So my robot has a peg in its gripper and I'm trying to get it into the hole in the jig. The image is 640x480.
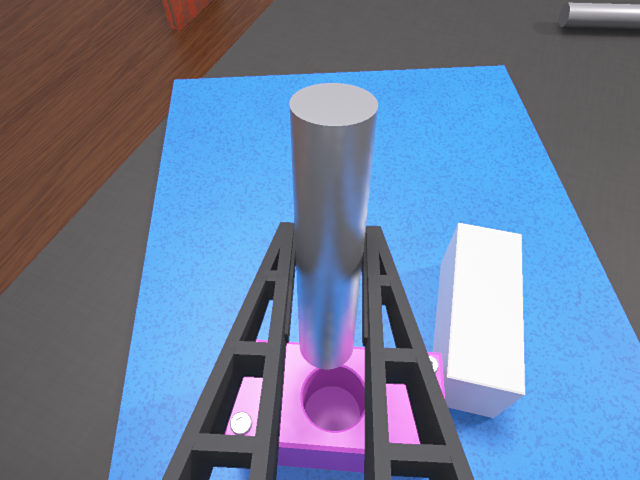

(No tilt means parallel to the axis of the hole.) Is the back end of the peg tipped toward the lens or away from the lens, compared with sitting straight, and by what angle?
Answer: Away from the lens, 12°
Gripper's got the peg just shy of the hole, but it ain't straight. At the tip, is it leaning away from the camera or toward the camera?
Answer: Toward
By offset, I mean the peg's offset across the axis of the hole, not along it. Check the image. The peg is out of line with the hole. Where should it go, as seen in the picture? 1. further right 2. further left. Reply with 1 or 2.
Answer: 1
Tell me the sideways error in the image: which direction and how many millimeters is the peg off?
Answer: Left, 3.6 mm
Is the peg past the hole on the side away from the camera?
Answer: Yes
